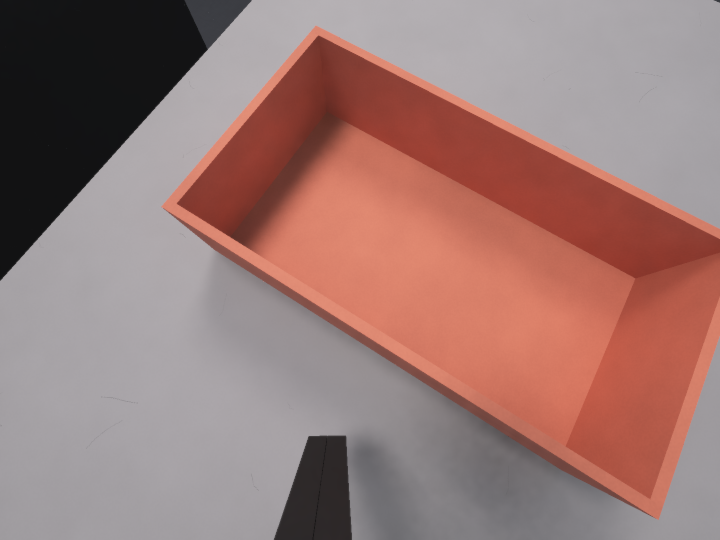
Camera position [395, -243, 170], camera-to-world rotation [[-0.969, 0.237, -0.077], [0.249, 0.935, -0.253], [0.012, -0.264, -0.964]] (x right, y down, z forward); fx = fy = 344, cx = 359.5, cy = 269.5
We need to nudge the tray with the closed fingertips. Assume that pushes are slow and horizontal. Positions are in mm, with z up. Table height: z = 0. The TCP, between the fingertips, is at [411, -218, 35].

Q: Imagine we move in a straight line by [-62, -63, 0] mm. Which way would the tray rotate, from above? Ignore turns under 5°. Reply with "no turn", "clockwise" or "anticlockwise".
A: no turn

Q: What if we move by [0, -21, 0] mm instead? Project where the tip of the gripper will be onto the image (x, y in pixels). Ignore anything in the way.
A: [315, 386]

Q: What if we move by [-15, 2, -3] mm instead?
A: [370, 440]

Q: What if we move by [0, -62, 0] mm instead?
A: [293, 284]

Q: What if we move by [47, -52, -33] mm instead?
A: [211, 343]
